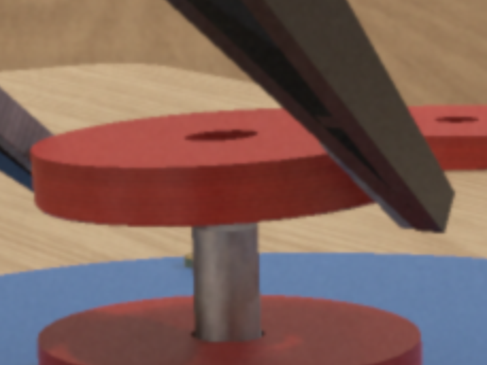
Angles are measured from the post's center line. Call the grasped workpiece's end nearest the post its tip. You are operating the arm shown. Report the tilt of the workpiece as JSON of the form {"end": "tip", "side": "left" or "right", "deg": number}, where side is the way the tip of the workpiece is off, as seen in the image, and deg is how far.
{"end": "tip", "side": "right", "deg": 2.7}

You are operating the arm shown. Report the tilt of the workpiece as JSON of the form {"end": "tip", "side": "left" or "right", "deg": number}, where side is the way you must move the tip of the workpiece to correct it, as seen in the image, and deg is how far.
{"end": "tip", "side": "left", "deg": 2.7}

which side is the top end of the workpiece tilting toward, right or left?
left
